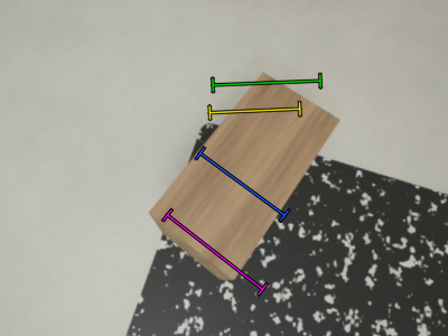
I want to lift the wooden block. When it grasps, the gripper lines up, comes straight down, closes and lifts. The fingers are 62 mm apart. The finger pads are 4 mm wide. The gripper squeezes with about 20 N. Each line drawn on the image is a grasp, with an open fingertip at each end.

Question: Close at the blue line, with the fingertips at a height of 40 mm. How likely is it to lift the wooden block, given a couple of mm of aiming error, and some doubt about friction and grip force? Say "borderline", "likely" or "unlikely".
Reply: likely
